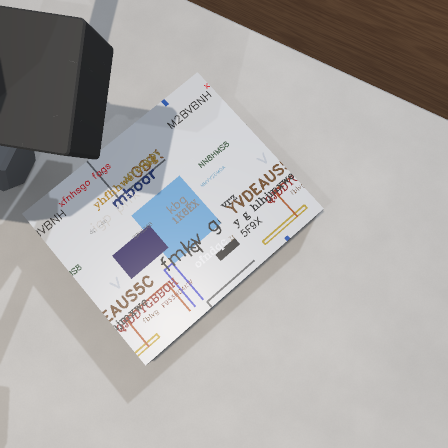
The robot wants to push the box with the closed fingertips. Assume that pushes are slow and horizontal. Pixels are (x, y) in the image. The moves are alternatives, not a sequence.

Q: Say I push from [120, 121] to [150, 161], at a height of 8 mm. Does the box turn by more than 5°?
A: No

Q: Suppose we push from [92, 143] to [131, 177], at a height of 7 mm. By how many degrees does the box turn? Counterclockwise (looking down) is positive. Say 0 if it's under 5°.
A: 0

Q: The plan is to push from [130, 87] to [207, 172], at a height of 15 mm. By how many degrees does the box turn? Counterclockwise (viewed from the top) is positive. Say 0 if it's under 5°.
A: -26

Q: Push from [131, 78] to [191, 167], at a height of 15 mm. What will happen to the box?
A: It slides, and turns clockwise by about 20° (seen from above).

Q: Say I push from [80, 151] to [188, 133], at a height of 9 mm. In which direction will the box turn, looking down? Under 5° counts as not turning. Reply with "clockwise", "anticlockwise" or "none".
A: clockwise

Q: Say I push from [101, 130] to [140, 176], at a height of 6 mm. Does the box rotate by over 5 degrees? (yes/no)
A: no

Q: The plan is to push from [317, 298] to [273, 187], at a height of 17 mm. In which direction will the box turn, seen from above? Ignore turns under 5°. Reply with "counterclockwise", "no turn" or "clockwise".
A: counterclockwise

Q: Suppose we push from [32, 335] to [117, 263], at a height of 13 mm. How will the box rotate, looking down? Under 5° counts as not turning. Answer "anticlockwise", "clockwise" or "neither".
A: neither

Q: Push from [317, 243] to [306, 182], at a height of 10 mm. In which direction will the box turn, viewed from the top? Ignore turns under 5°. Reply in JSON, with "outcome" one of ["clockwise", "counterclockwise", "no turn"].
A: {"outcome": "counterclockwise"}

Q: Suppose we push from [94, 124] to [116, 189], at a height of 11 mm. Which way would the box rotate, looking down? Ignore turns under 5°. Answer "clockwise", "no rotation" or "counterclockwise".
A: counterclockwise

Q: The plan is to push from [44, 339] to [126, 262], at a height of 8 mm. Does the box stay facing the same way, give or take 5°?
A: Yes

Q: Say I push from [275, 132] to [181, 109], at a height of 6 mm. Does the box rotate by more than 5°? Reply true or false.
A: true

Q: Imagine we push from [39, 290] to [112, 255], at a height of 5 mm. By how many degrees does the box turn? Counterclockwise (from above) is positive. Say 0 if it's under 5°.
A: 0

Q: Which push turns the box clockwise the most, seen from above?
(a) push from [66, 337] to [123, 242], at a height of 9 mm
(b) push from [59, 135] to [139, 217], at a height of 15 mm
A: (a)
